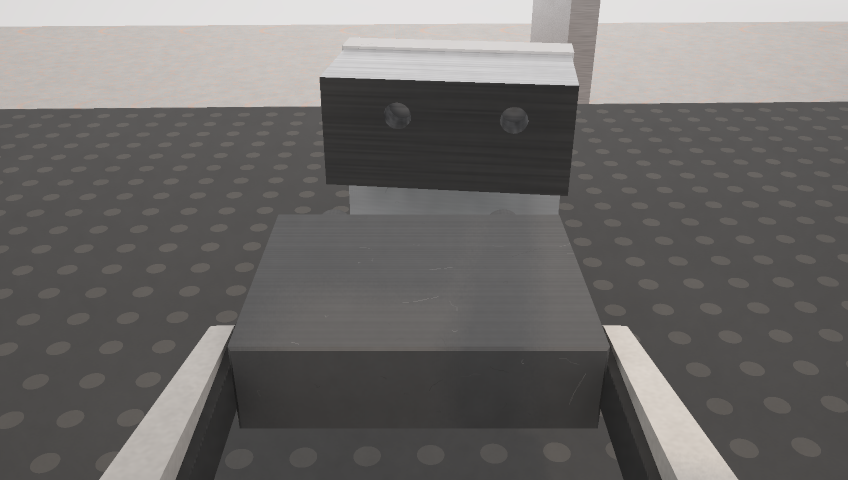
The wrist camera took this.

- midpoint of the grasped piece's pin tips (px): (418,224)
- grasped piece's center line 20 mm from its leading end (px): (418,277)
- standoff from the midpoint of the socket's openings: 67.2 mm
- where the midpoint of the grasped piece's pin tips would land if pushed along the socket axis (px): (448,114)

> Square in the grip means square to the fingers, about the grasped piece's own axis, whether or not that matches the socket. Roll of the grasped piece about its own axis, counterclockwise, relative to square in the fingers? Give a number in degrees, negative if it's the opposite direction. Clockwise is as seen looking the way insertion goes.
0.0

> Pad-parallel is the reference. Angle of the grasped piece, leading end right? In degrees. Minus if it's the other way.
0.0

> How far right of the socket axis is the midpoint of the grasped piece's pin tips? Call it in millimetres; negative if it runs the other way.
-2.1

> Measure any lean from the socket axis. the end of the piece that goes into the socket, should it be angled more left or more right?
right

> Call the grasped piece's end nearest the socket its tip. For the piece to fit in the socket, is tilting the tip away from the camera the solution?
No

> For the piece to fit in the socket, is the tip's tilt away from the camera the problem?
Yes
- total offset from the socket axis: 2.2 mm
